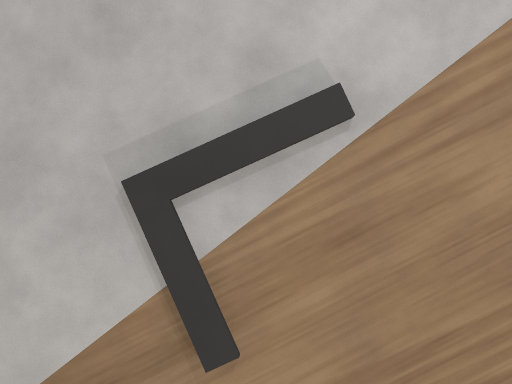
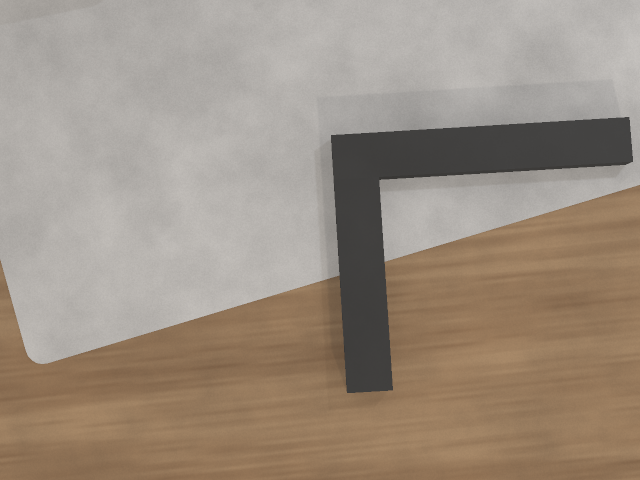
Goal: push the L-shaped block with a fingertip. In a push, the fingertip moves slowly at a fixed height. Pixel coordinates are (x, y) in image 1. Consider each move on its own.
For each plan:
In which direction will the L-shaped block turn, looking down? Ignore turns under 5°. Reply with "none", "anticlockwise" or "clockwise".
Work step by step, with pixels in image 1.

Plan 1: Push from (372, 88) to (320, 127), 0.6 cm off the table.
Center of mass: (217, 204)
The line of the push goes through the center of mass.
That leaves almost no lever to turn it.
Answer: none

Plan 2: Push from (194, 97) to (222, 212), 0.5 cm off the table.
Center of mass: (217, 204)
Looking along the push, its line passes 0.2 cm left of the center of mass.
That leaves almost no lever to turn it.
Answer: none

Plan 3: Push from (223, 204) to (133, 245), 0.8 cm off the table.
Center of mass: (217, 204)
Looking along the push, its line passes 0.1 cm left of the center of mass.
That leaves almost no lever to turn it.
Answer: none
